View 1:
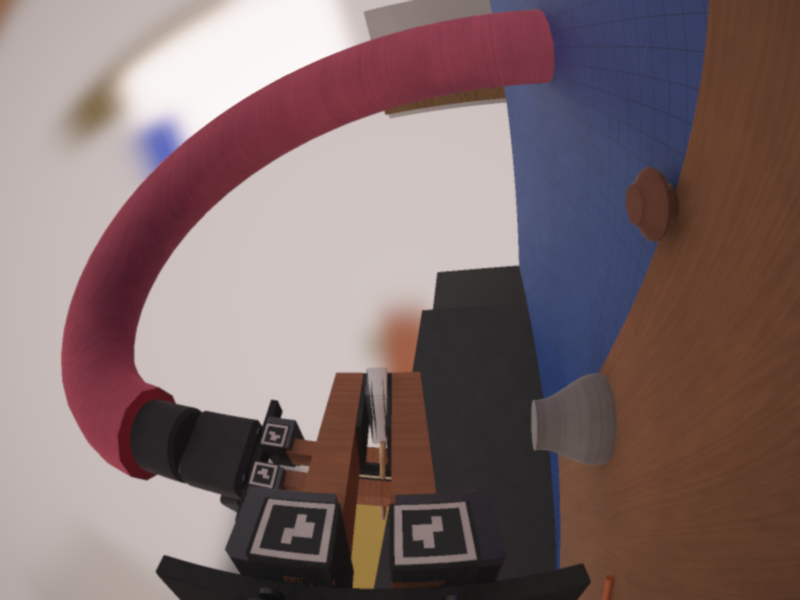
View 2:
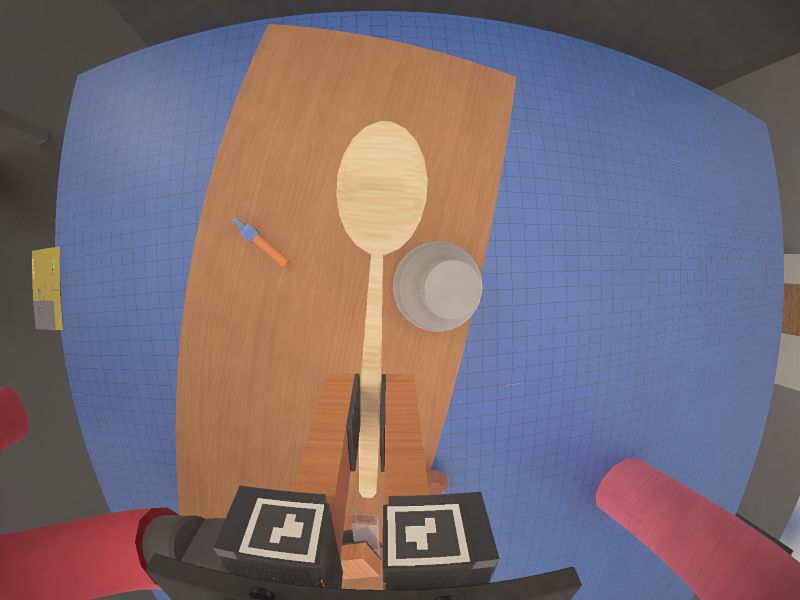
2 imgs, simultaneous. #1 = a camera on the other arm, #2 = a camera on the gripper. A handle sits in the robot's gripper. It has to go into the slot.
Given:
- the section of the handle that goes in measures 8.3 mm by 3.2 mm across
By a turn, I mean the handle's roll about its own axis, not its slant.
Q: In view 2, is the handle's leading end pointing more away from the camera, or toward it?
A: Away
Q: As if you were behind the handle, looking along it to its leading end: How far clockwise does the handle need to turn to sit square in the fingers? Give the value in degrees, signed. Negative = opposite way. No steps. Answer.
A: -5
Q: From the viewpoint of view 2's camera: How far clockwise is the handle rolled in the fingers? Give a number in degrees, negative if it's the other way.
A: +5
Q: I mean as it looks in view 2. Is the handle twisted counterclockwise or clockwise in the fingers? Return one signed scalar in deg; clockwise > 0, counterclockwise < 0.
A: +5
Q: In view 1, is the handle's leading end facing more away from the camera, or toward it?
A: Toward
